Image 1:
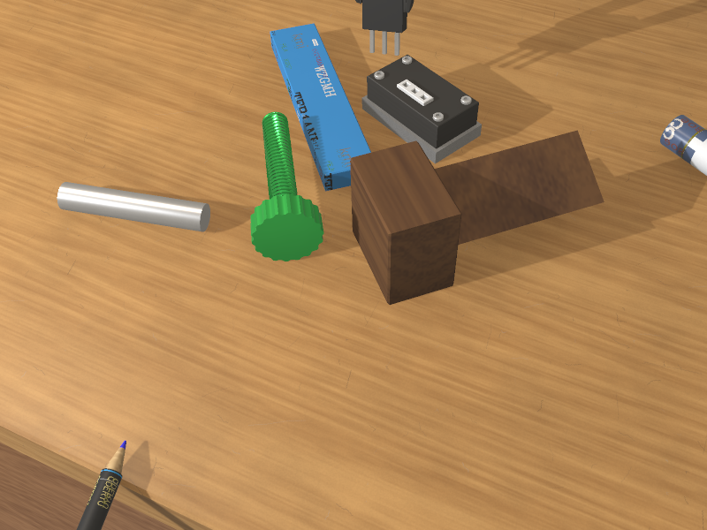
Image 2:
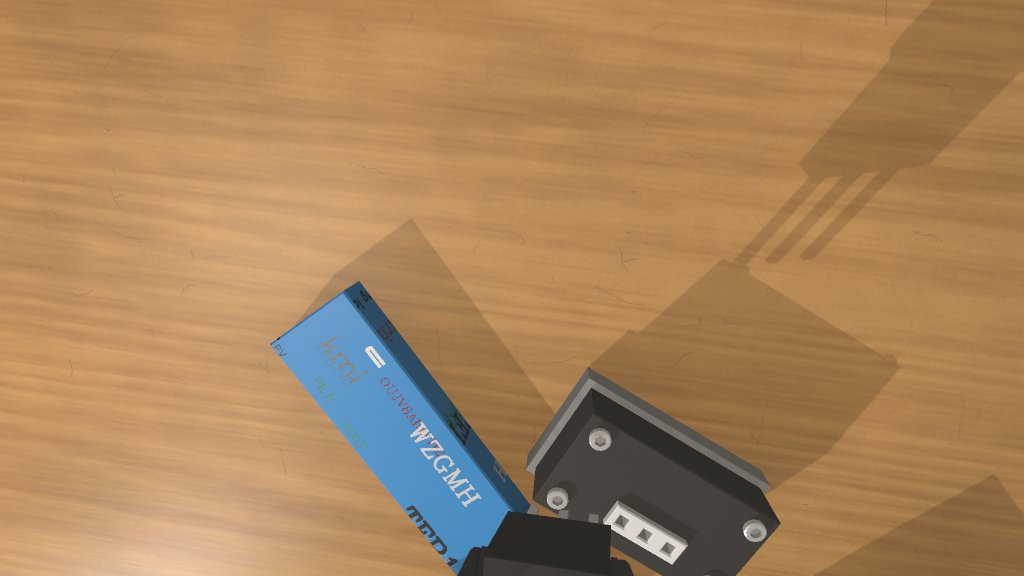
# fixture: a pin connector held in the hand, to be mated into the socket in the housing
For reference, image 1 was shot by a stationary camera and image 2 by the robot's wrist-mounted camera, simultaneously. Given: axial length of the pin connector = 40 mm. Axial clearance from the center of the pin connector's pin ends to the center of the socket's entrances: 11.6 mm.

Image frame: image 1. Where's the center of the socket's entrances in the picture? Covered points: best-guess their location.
[415, 90]
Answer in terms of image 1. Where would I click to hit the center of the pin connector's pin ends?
[384, 53]
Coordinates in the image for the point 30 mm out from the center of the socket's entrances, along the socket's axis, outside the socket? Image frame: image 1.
[417, 48]
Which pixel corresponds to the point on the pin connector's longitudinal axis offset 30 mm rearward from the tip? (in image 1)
[384, 3]
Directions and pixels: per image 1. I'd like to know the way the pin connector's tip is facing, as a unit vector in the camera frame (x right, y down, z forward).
[0.02, 0.85, 0.53]
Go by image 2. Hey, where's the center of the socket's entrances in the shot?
[645, 535]
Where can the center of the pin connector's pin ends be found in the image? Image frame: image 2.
[563, 514]
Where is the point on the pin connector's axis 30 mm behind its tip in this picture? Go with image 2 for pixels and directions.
[550, 564]
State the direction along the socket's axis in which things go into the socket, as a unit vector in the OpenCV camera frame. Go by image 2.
[0.09, -0.22, 0.97]
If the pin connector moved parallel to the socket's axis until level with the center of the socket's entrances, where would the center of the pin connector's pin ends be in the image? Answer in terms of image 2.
[564, 488]
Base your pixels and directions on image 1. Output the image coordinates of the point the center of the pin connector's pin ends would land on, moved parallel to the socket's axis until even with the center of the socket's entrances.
[384, 69]
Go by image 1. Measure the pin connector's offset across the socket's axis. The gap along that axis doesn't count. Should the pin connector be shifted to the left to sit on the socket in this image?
No
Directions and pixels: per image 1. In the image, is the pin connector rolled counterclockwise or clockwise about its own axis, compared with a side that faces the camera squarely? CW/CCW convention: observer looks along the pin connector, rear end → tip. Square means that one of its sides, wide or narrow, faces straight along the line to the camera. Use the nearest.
clockwise
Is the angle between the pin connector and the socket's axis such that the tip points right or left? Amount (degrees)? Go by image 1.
right, 1 deg
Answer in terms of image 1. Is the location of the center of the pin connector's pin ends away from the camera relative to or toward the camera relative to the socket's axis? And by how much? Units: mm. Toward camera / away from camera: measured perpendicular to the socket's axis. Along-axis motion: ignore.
away, 20.4 mm
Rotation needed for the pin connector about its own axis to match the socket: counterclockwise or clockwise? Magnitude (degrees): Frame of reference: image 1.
clockwise, 29 deg
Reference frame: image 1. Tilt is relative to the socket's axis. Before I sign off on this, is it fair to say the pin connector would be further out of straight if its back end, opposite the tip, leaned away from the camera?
Yes
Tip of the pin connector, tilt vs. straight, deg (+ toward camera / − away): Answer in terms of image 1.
18°
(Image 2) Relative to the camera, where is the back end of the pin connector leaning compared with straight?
Toward the camera
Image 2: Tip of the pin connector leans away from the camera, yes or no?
Yes
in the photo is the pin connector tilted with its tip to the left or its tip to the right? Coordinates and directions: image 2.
right
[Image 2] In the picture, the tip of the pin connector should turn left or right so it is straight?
left
